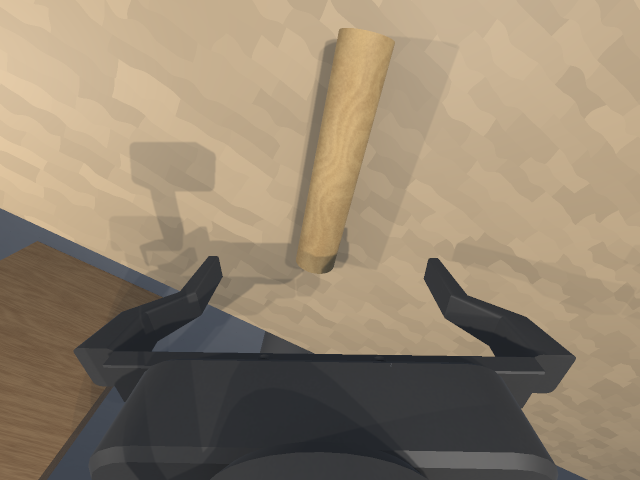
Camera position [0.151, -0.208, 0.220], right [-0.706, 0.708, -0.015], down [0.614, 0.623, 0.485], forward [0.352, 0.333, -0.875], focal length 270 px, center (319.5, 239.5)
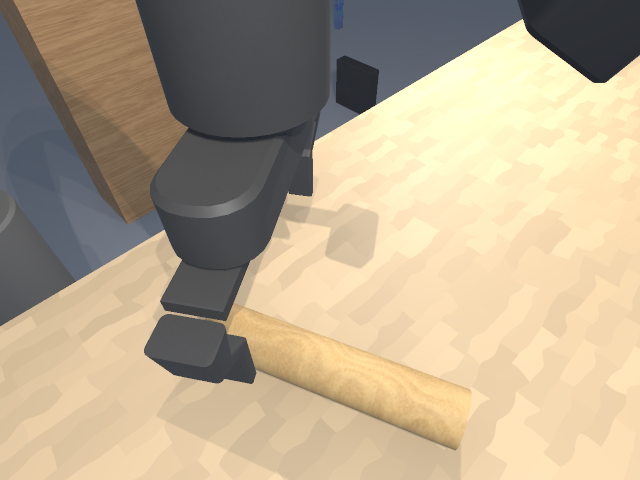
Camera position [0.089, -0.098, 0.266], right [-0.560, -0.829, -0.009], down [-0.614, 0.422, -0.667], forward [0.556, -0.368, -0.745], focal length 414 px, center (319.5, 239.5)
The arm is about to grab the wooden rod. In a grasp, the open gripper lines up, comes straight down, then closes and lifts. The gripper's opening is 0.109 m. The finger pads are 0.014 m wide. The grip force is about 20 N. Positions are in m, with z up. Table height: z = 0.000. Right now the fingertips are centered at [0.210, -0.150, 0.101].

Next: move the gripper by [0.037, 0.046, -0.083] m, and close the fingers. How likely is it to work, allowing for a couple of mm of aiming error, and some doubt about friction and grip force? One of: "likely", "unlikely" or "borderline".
unlikely

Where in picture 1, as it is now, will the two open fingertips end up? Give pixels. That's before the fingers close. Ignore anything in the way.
[270, 268] and [390, 269]

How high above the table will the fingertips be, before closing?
0.019 m

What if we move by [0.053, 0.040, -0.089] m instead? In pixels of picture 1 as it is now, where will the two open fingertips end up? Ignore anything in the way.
[255, 270] and [371, 272]

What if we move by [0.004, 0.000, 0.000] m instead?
[216, 271] and [419, 273]

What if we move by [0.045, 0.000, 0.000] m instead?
[176, 311] and [360, 313]

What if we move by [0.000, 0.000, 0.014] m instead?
[211, 283] and [435, 286]

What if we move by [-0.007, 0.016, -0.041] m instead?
[266, 240] and [427, 242]

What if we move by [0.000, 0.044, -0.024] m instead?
[287, 285] and [451, 286]

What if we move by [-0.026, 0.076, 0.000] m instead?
[352, 317] and [537, 319]

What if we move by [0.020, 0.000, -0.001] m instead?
[200, 286] and [395, 289]
